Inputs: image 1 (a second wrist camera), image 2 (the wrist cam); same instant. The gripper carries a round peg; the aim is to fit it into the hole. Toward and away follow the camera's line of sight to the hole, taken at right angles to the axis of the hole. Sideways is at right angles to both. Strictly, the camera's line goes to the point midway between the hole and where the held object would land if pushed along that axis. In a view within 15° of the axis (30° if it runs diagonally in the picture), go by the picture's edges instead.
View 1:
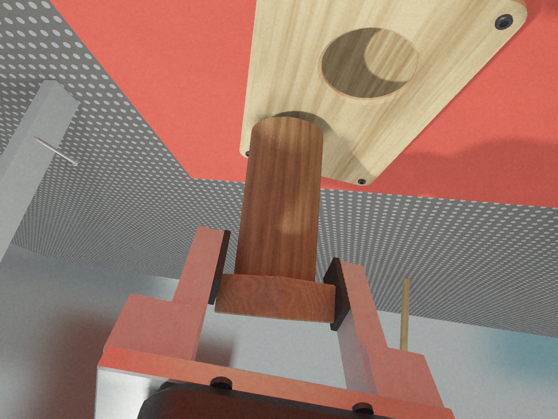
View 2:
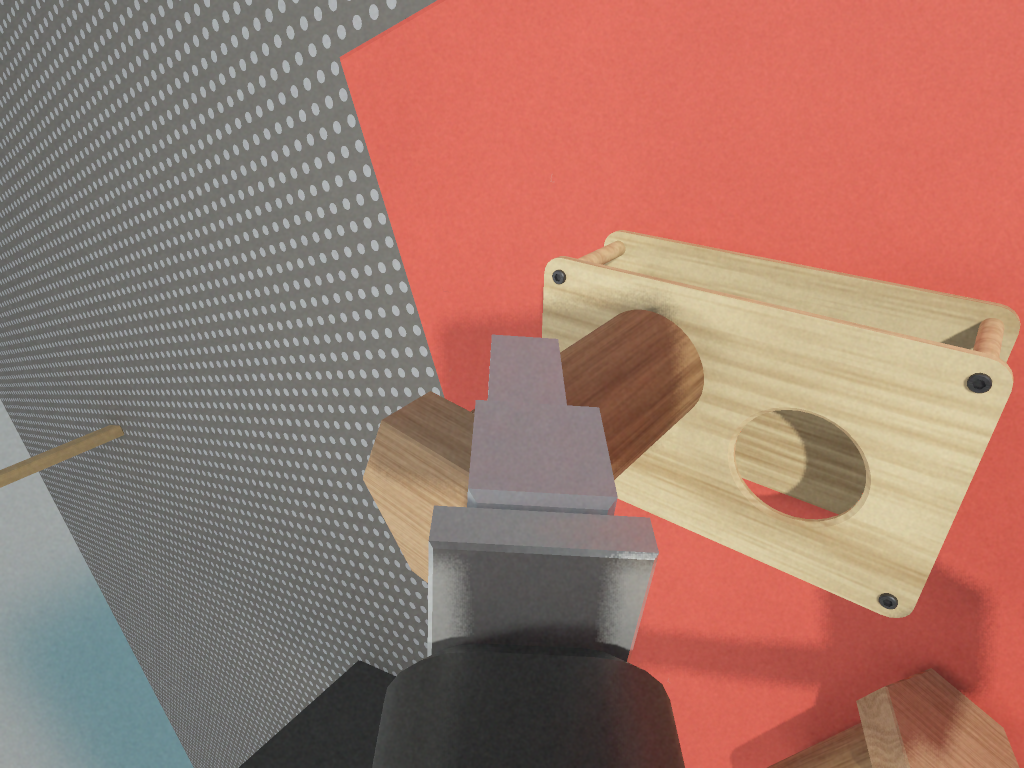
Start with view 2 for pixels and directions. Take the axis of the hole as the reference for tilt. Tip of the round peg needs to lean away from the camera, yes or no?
Yes
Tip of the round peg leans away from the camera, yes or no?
No
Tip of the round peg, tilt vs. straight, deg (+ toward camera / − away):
8°
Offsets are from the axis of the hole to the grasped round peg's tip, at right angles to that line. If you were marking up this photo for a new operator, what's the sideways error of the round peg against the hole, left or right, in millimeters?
Left, 44.7 mm
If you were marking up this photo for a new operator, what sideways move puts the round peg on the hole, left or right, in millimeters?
Right, 44.7 mm
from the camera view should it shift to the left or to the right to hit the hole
to the right
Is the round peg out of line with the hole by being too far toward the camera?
Yes
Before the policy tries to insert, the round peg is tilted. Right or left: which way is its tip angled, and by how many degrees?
Right, 3 degrees
